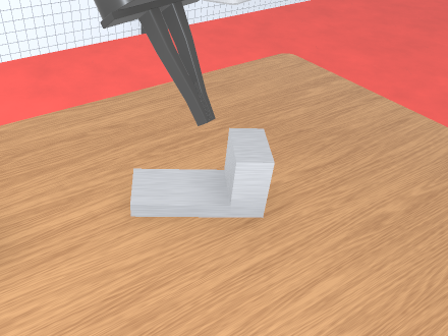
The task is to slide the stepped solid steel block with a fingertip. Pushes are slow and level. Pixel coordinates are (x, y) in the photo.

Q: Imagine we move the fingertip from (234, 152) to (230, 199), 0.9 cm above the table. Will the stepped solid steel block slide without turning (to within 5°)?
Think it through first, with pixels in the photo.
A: In the photo, it goes mostly down.
The center of mass is at (219, 180). Projected to the push's height, it's at (218, 190).
The push's line passes right of the center of mass.
Pushing down, right of the center of mass, turns it clockwise.
Answer: No
